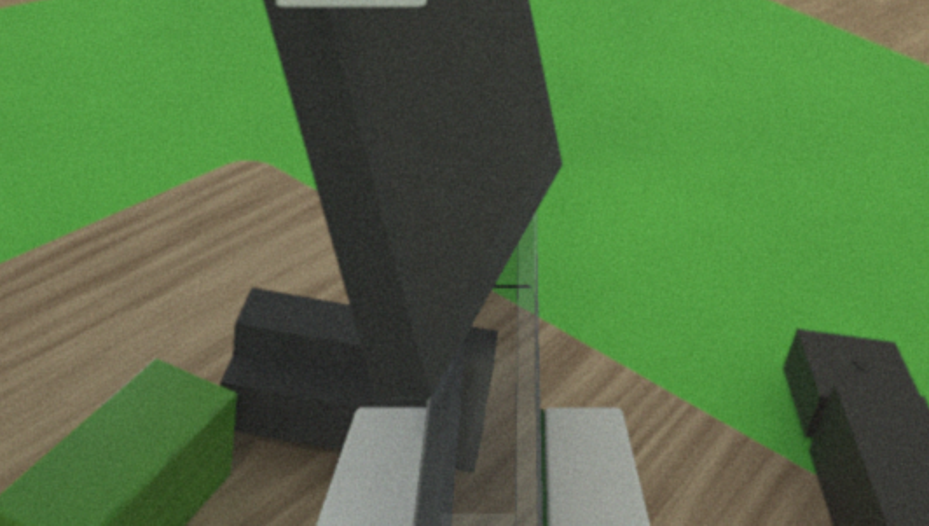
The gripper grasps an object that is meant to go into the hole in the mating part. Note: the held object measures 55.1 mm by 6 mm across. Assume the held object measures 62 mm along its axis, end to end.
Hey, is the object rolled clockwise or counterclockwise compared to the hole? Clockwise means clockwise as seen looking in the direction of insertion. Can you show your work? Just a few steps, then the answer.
Across its leading end, its midline runs from (468, 266) to (505, 264)
Matched to the hole, that would run from (467, 268) to (506, 261)
So it's rolled about 15° clockwise
=> clockwise

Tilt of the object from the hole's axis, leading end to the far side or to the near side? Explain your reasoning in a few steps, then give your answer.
If it were straight, the object would be seen about 56° from end-on
It's seen about 63° from end-on
Its rear end leans 63 - 56 = 7° to the far side, so its leading end points to the near side
=> near side

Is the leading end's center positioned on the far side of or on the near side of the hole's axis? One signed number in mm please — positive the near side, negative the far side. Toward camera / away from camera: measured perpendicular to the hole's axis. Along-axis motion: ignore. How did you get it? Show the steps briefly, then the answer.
Leading end at (487, 265), hole at (487, 330)
Gap along the axis ≈ 4.6 mm
Pushed straight in, it lands at (487, 296)
Its miss has a component of 33.9 px to the far side
Scale that way ≈ 5.01 px/mm
Offset = 33.9 / 5.01 = 6.8 mm
=> -6.8
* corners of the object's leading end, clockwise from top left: (527, 172), (558, 170), (428, 399), (385, 399)
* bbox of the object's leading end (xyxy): [385, 170, 558, 399]
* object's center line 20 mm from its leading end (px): (451, 113)
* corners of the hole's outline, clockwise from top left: (468, 207), (518, 207), (515, 513), (440, 513)
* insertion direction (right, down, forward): [0.00, 0.90, 0.43]
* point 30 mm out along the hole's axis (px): (482, 101)
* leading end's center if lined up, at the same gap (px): (486, 298)
